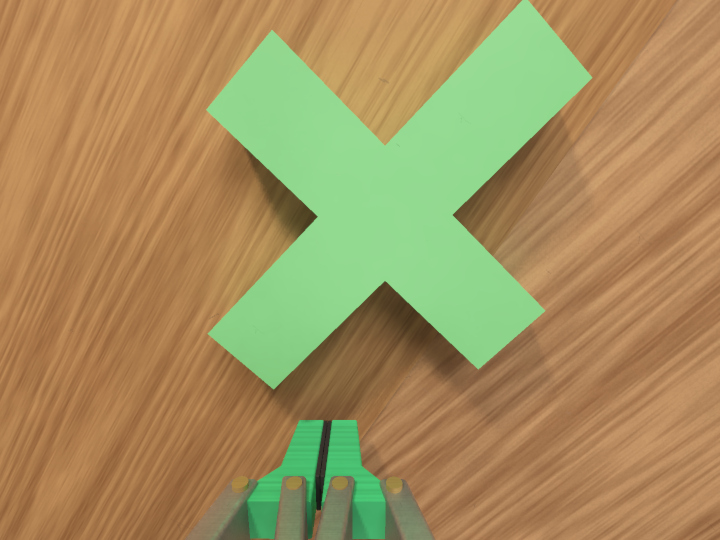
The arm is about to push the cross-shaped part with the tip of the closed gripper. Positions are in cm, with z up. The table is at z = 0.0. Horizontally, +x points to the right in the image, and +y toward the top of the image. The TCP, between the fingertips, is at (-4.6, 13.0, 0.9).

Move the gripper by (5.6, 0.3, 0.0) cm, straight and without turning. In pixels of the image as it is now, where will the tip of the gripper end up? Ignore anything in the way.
(483, 428)

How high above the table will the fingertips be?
0.9 cm

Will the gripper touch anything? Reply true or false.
false
